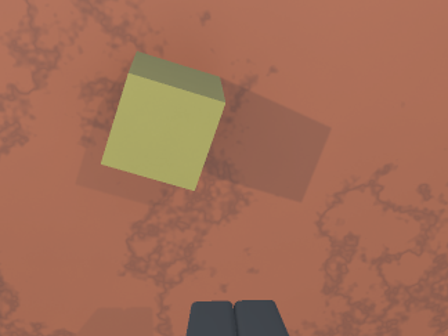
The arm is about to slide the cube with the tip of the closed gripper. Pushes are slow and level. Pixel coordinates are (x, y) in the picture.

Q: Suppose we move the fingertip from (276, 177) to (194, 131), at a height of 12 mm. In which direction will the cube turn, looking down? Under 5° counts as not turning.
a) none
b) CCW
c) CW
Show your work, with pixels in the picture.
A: In the picture, it goes mostly left.
The center of mass is at (164, 117).
The push's line passes through the center of mass.
Pushing left, through the center of mass, slides it with almost no turn.
Answer: a
